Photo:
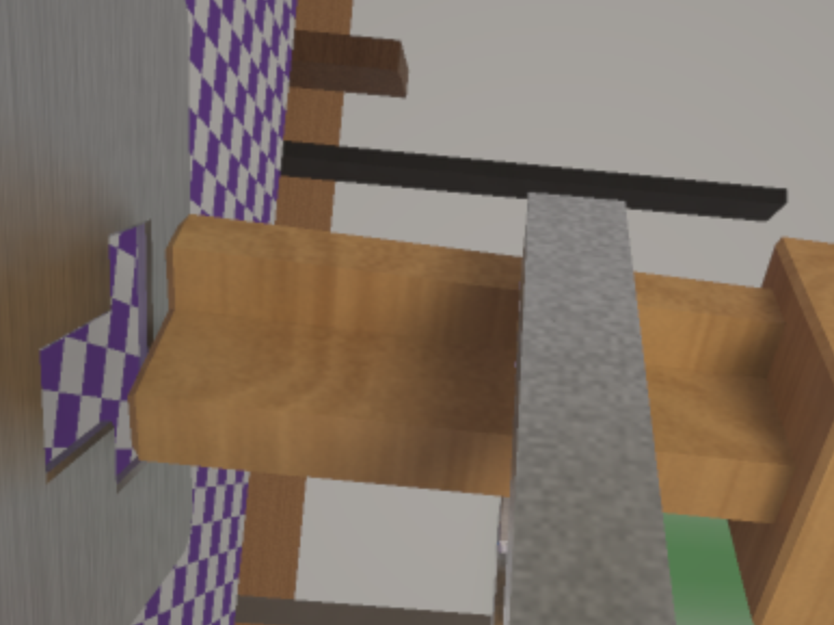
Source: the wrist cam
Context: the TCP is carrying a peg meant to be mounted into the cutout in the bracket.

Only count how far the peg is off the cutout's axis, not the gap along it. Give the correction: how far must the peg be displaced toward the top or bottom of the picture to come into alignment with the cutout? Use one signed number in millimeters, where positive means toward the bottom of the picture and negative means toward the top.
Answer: +2.4 mm
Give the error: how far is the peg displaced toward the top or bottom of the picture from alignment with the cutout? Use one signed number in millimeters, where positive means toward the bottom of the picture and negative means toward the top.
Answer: -2.4 mm
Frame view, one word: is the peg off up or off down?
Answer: up
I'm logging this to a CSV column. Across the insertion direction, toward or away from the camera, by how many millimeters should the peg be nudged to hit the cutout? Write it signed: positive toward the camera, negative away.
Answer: 8.4
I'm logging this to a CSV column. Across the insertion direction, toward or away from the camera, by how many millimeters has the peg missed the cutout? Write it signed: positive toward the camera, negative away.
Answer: -8.4
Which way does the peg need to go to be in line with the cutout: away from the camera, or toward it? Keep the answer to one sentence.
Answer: It needs to go toward the camera.
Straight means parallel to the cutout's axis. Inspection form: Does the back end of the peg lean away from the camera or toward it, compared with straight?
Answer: The back end leans 5° away from the camera.
